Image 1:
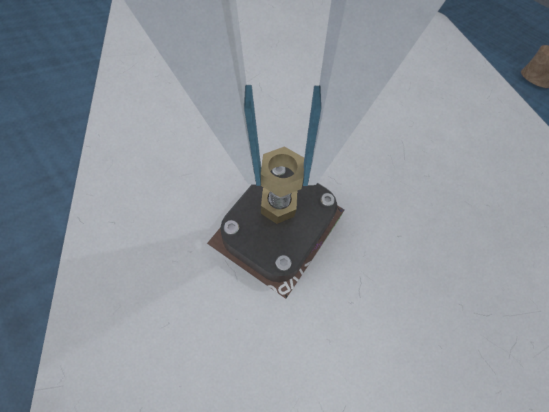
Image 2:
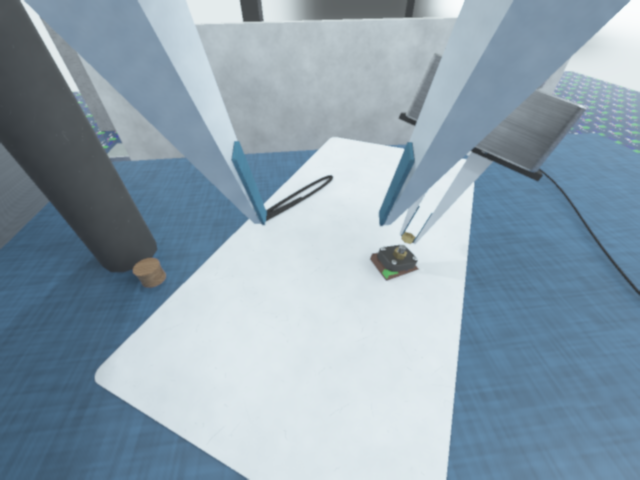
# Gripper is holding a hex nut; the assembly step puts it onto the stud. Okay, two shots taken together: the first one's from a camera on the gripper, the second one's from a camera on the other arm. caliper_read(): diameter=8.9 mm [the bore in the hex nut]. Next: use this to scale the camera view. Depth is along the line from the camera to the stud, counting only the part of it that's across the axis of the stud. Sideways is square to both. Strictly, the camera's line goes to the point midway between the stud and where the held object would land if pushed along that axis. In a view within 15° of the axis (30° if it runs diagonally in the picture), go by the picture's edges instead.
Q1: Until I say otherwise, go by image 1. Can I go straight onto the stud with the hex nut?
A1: No. Move the hex nut 1.3 mm away from the viewer. Then push it straight on.
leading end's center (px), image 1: [281, 177]
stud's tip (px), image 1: [281, 187]
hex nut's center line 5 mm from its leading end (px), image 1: [282, 169]
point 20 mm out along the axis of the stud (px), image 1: [286, 154]
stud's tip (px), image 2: [403, 246]
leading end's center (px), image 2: [406, 240]
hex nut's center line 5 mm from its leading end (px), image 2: [408, 236]
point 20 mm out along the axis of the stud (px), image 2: [410, 232]
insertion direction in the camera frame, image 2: [-0.19, 0.77, 0.61]
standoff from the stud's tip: 8.6 mm
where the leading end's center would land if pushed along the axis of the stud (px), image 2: [404, 246]
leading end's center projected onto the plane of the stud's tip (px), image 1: [279, 190]

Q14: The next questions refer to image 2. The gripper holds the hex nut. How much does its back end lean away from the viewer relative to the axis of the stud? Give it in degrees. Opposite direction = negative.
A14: -2
